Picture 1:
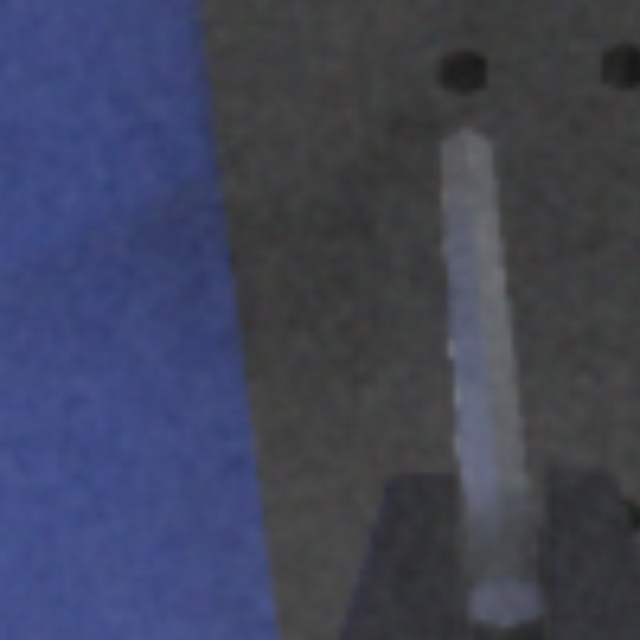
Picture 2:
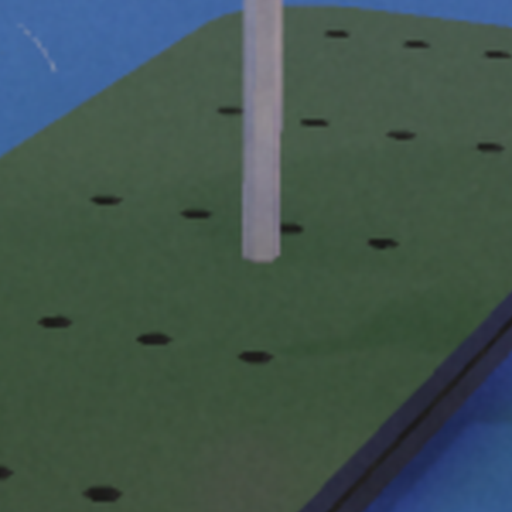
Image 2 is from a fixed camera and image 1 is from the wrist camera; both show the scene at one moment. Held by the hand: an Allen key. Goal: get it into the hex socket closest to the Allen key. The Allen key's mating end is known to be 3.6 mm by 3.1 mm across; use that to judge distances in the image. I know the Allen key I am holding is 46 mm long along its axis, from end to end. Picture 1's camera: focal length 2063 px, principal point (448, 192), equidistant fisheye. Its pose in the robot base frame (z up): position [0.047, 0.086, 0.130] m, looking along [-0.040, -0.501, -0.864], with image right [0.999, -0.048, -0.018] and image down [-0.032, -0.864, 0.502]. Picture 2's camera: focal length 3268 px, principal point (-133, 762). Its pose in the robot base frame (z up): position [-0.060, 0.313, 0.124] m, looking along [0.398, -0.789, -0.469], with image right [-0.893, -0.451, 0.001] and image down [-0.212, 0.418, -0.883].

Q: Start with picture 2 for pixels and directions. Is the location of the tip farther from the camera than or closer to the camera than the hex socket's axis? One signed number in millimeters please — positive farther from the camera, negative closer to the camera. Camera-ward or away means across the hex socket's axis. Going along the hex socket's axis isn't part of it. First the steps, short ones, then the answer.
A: Picture 2: tip at (261, 258), hex socket at (255, 356)
Picture 1: tip at (465, 153), hex socket at (462, 72)
Let g be the gap along the axis, d the offset away from picture 2's camera, and s the offset to the right in picture 2
s ≈ 0.0 mm
In picture 2 it looks 9.6 mm out along the axis: 0.94 g + 0.35 d = 9.6
In picture 1 it looks 5.0 mm out along the axis: 0.45 g + 0.82 d + 0.36 s = 5.0
Solving: g = 10.0 mm, d = 0.6 mm
Answer: 0.6

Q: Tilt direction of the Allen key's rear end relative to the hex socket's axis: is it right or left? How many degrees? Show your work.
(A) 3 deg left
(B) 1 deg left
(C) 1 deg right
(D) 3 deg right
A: Tip at (261, 258)
20 mm back along its center line: (262, 55)
If it were straight, that would be at (273, 56)
The difference has a component of 10.8 px left
At about 10.59 px/mm, that's 10.8 / 10.59 = 1.0 mm
Its rear end leans asin(1.0 / 20) = 3° that way, so its tip points right
Answer: A

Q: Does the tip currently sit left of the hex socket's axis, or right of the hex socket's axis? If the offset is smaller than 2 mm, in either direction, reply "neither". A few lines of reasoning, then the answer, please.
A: Tip at (261, 258), hex socket at (255, 356)
Gap along the axis ≈ 10.0 mm
Pushed straight in, it lands at (255, 354)
Its miss has a component of 0.5 px left
Scale that way ≈ 10.15 px/mm
Offset = 0.5 / 10.15 = 0.0 mm
Answer: neither

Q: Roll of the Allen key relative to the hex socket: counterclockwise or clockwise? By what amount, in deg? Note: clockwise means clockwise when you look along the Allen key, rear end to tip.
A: Unclear from this view: somewhere between 28 deg clockwise and 3 deg counterclockwise. I'd look again from closer, or from another side.
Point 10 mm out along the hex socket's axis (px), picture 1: (460, 145)
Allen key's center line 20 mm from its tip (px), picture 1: (480, 330)
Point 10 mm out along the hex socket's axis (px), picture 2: (261, 260)
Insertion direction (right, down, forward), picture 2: [0.00, 0.88, 0.47]
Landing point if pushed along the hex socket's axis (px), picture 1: (466, 79)

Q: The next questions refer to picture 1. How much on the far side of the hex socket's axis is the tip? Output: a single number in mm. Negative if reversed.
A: 0.5

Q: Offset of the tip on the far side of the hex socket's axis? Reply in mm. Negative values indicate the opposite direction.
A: 0.5
